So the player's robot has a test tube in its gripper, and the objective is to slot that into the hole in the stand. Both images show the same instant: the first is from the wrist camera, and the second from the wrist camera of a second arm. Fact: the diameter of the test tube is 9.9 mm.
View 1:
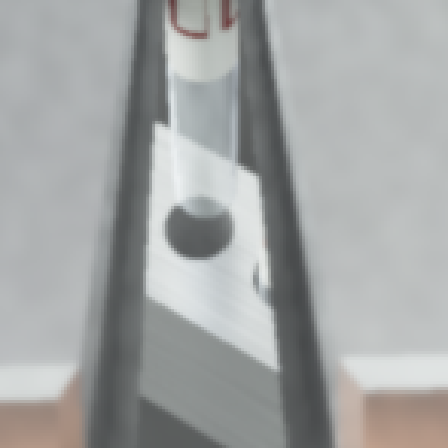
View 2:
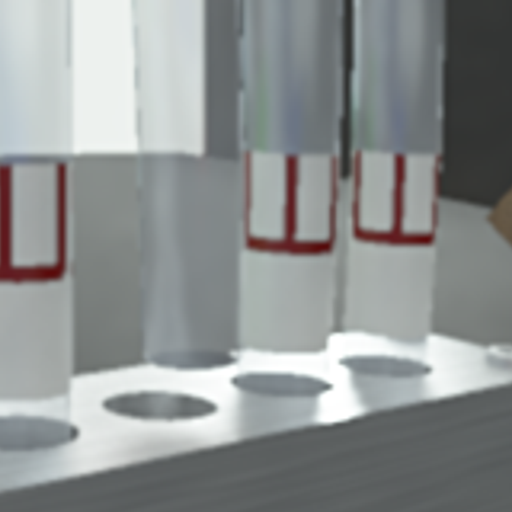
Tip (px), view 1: (205, 192)
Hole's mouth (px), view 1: (198, 227)
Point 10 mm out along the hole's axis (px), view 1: (196, 196)
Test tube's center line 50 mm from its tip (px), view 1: (201, 14)
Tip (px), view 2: (193, 360)
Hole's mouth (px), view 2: (160, 405)
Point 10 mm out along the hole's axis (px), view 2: (163, 305)
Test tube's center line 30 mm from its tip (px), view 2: (187, 44)
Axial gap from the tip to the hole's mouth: 5 mm
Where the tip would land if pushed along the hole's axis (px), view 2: (191, 412)
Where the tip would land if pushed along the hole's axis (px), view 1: (206, 208)
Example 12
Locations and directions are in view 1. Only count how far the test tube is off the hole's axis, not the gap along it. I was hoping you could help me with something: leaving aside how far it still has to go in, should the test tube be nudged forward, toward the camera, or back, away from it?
forward
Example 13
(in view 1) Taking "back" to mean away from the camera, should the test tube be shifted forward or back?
forward
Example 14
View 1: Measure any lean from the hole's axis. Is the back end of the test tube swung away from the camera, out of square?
No
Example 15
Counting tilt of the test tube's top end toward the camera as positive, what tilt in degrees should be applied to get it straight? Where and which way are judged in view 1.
-2°
